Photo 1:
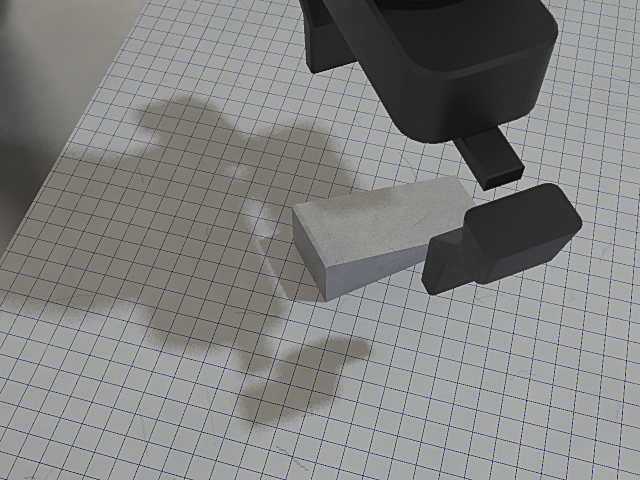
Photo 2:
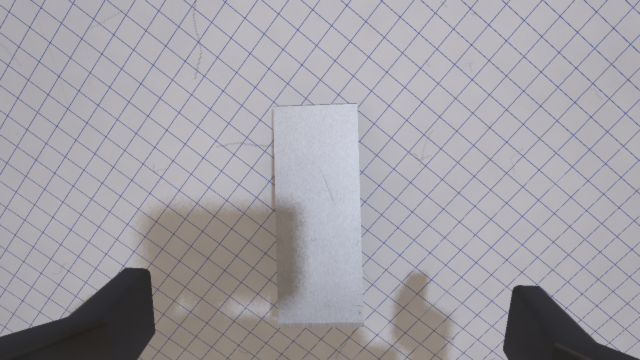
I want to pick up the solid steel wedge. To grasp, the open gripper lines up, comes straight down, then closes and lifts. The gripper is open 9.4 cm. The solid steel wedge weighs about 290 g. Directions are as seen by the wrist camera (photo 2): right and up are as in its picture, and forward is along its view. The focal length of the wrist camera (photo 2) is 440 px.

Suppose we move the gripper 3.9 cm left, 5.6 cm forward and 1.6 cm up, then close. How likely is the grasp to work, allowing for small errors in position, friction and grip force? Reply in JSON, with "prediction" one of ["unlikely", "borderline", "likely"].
{"prediction": "unlikely"}

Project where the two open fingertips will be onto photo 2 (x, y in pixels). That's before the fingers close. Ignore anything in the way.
(108, 224) and (346, 234)

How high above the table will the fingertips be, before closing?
0.7 cm
